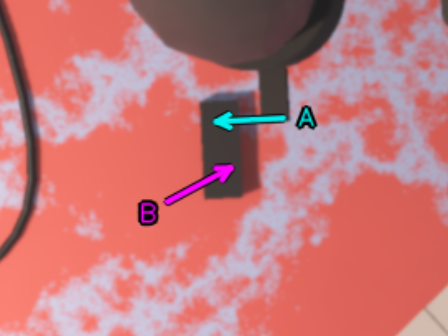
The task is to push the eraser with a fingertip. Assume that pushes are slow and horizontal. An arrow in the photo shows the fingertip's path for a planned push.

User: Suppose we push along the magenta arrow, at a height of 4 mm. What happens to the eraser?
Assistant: It slides, and turns counterclockwise by about 40° (seen from above).
